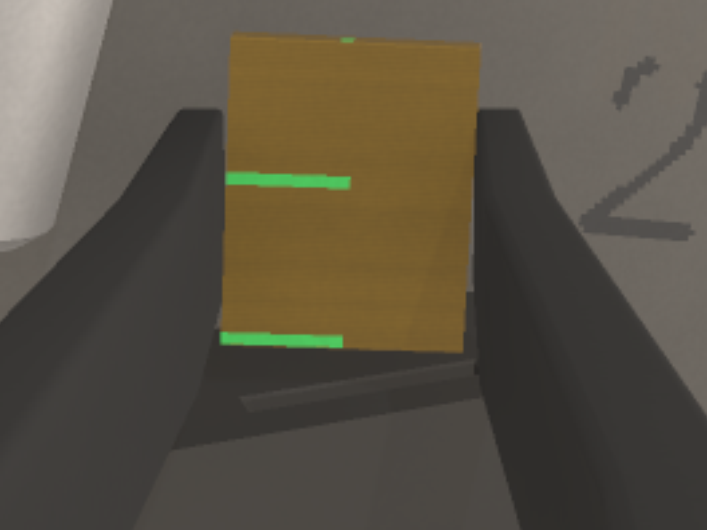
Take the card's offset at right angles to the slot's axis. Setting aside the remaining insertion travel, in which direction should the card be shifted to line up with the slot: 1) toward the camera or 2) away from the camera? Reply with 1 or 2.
2

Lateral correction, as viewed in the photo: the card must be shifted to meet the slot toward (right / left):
Right

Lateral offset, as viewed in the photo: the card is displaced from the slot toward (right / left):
Left

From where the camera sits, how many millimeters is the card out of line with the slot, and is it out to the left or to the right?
2.4 mm, to the left

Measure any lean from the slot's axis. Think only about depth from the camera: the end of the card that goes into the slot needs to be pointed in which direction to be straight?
Toward the camera

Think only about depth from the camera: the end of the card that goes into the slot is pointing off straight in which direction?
Away from the camera

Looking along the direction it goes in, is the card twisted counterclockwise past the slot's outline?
No.

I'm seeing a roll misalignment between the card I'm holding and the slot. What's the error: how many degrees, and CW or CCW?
20° CW

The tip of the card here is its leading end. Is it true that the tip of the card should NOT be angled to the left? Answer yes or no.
yes

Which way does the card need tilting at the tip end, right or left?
Right

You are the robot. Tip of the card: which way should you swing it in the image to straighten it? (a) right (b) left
a
